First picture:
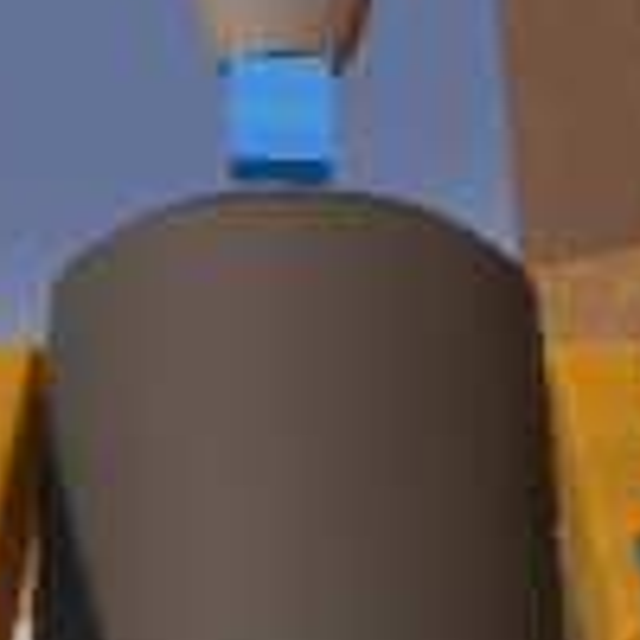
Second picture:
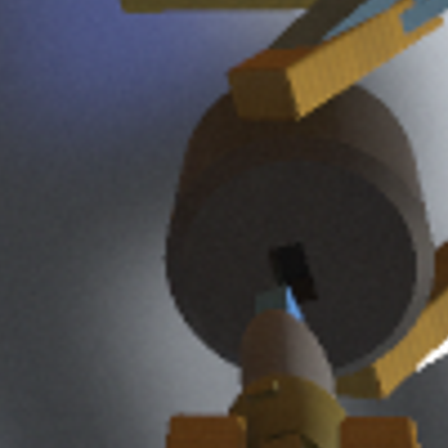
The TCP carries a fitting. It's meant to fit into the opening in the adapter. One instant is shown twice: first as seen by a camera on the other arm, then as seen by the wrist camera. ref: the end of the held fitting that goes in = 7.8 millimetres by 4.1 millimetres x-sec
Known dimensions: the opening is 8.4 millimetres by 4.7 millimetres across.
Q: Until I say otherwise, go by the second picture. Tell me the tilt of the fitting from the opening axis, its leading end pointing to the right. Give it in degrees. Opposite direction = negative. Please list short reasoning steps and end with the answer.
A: Leading end at (283, 315)
30 mm back along its center line: (289, 425)
If it were straight, that would be at (281, 427)
The difference has a component of 8.3 px to the right
At about 9.54 px/mm, that's 8.3 / 9.54 = 0.9 mm
Its back end leans asin(0.9 / 30) = 2° that way, so its leading end points to the left
Answer: -2
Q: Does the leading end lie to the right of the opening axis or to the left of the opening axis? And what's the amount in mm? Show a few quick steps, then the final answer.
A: Leading end at (283, 315), opening at (292, 275)
Gap along the axis ≈ 11.5 mm
Pushed straight in, it lands at (284, 280)
Its miss has a component of 8.7 px to the left
Scale that way ≈ 7.79 px/mm
Offset = 8.7 / 7.79 = 1.1 mm
Answer: 1.1 mm left
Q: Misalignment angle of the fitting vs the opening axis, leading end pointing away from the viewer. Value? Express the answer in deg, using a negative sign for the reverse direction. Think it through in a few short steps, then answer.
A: Leading end at (283, 315)
30 mm back along its center line: (289, 425)
If it were straight, that would be at (281, 427)
The difference has a component of 2.4 px toward the viewer
At about 8.2 px/mm, that's 2.4 / 8.2 = 0.3 mm
Its back end leans asin(0.3 / 30) = 1° that way, so its leading end points away from the viewer
Answer: +1
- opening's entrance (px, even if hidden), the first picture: (286, 295)
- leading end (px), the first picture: (280, 171)
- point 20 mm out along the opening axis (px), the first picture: (285, 69)
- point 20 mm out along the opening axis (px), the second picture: (292, 338)
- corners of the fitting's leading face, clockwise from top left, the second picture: (255, 294), (286, 283), (310, 336), (280, 347)
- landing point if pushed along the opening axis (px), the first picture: (280, 303)
